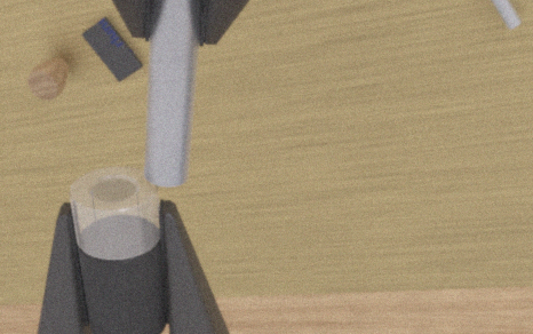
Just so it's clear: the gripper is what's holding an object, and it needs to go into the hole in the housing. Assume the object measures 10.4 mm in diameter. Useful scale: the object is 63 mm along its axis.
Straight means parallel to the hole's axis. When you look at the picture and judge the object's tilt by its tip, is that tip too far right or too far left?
The tip is too far left.
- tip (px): (166, 175)
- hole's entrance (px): (113, 187)
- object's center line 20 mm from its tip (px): (171, 95)
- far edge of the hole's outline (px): (113, 176)
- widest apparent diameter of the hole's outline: 46 px
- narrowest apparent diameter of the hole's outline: 23 px
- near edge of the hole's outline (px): (114, 199)
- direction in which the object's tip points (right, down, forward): [-0.10, 0.80, 0.59]
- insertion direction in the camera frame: [0.00, 0.80, 0.60]
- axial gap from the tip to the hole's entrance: 3.2 mm
